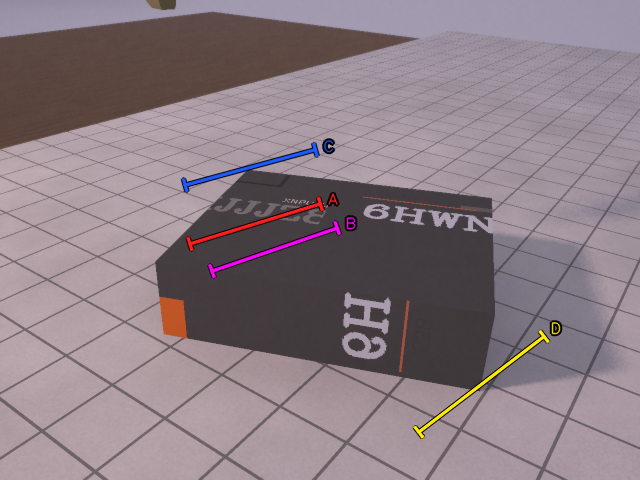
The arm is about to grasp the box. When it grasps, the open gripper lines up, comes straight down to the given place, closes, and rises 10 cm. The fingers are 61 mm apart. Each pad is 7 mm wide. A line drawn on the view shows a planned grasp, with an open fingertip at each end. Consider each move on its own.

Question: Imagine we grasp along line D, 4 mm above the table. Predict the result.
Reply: A finger catches its edge, and pushes it aside.

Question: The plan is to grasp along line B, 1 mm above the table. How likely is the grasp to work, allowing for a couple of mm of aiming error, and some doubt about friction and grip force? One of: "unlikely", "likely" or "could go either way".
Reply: unlikely

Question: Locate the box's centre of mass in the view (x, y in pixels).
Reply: [342, 260]
